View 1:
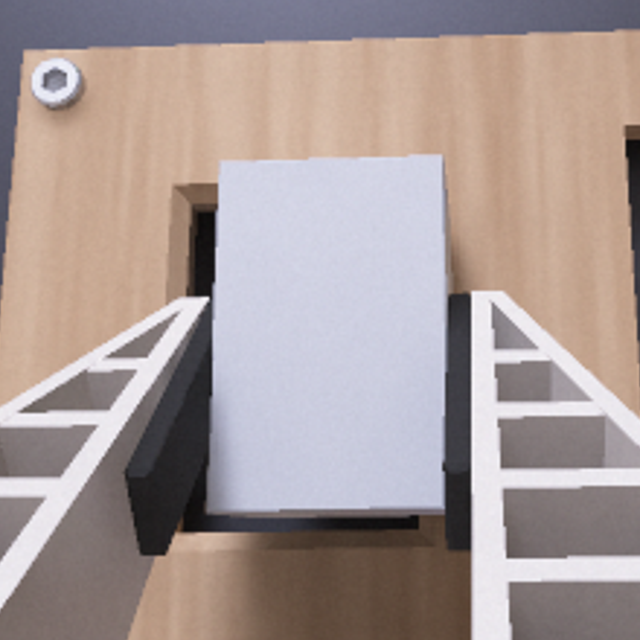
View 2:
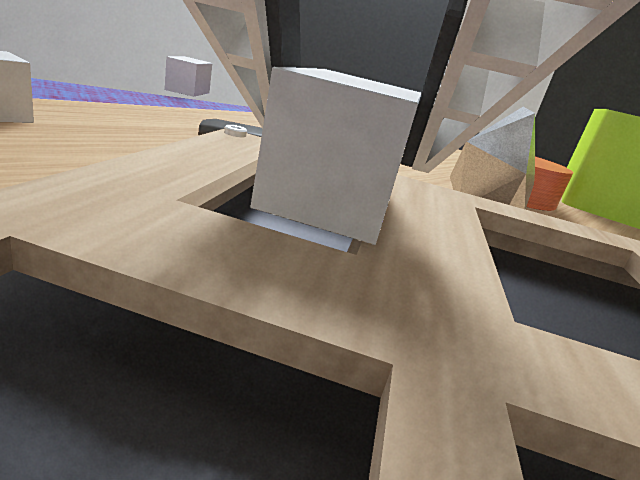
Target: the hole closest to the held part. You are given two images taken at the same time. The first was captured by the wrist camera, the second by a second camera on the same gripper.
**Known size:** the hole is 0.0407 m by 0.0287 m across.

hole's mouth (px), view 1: x=296, y=356
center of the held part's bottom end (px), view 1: x=357, y=365
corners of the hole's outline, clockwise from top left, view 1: x=186, y=199, x=414, y=192, x=417, y=529, x=170, y=533
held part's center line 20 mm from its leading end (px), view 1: x=334, y=334
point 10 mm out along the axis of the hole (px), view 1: x=281, y=341
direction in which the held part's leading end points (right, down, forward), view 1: [0.04, 0.25, 0.97]
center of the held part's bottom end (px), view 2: x=332, y=199
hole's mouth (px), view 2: x=300, y=192
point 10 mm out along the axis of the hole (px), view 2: x=309, y=147
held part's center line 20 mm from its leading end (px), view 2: x=355, y=102
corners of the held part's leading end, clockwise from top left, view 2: x=250, y=208, x=303, y=168, x=391, y=192, x=375, y=245
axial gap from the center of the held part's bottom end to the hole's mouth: 1.1 mm
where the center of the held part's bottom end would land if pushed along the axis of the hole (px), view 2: x=331, y=204
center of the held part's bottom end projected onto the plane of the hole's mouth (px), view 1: x=358, y=367
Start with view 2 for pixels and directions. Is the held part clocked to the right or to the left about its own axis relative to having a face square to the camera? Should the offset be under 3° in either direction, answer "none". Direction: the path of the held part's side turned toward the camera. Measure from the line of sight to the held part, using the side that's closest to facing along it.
left
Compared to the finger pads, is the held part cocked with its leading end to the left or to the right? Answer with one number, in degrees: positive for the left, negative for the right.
0.0
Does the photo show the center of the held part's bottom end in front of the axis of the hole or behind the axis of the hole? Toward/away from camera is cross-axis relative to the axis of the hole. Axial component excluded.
in front
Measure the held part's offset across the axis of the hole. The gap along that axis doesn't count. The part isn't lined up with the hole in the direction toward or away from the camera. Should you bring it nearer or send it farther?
Farther
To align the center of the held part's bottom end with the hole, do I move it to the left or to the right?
left
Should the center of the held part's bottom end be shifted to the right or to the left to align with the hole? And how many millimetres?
left, 7.0 mm
